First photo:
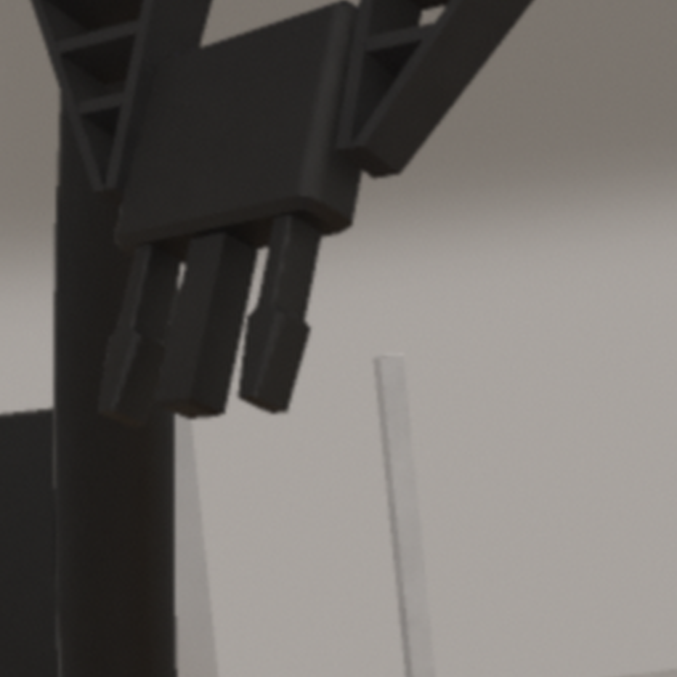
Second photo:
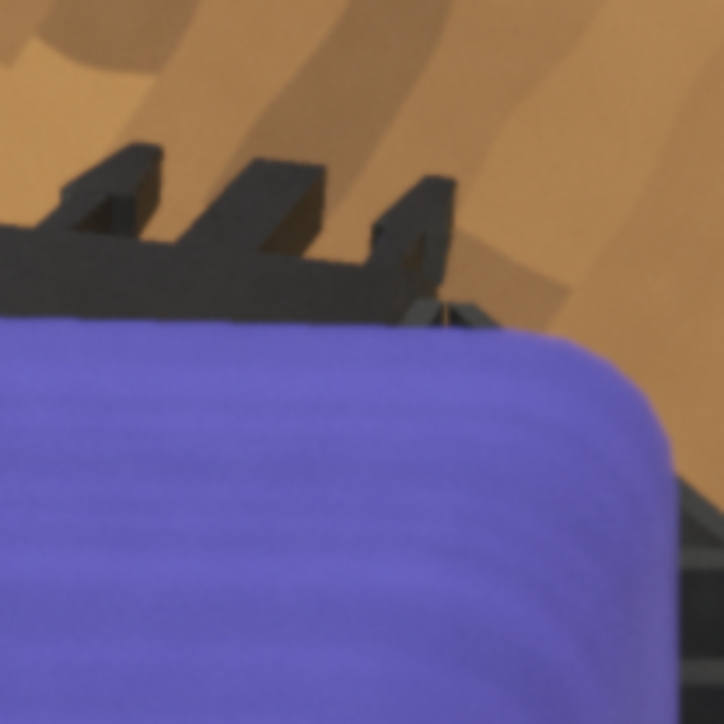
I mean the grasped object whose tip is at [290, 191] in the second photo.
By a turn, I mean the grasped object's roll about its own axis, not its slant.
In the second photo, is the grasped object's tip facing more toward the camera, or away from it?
Away

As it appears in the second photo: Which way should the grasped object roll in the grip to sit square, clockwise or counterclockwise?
Counterclockwise
